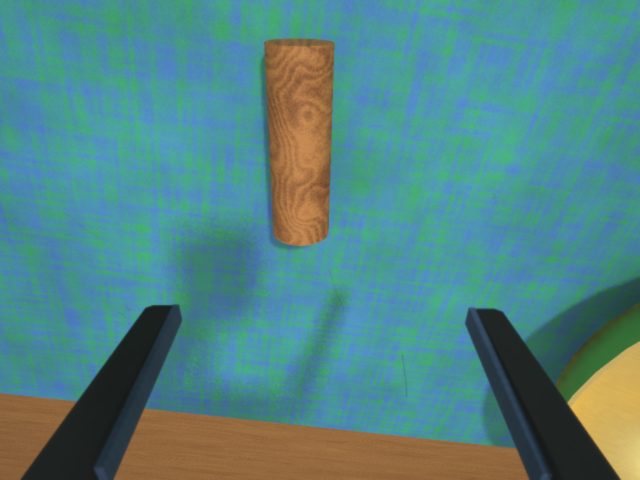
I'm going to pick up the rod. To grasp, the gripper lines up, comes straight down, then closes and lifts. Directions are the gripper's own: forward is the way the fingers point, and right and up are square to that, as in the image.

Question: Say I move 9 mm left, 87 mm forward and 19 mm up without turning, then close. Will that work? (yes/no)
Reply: yes

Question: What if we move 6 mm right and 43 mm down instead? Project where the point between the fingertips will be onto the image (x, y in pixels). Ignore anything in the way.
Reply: (345, 433)

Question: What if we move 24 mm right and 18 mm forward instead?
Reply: (414, 269)
